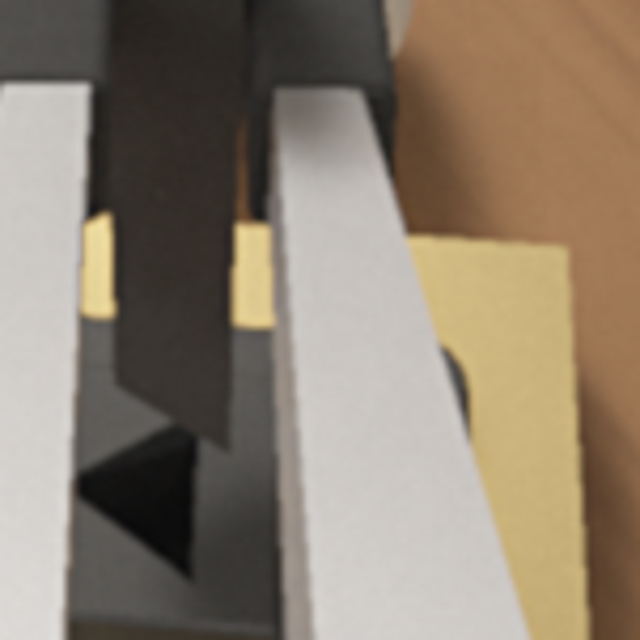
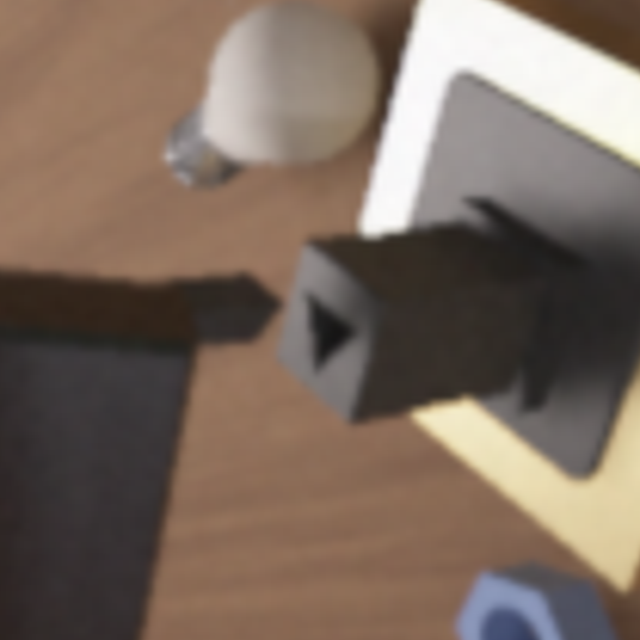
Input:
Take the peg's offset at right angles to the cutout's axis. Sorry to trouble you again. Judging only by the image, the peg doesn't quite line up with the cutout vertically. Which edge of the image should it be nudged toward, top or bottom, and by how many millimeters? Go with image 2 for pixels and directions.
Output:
Bottom, 4.5 mm
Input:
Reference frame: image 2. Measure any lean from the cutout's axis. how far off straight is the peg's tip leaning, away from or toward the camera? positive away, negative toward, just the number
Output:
-5.3°
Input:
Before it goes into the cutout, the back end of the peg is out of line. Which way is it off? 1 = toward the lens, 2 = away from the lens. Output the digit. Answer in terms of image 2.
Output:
2
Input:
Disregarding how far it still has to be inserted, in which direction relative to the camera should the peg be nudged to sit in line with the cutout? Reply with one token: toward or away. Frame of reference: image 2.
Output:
toward
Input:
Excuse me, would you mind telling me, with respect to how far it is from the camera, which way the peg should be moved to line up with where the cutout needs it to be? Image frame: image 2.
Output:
Nearer the camera
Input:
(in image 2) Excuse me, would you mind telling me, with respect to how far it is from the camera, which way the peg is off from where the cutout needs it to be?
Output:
Too far from the camera
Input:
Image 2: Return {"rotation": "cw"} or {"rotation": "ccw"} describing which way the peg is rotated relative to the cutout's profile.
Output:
{"rotation": "ccw"}
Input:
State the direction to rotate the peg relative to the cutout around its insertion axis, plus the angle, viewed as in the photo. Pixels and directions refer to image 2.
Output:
clockwise, 3.2°
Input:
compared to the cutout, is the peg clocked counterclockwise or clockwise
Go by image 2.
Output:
counterclockwise
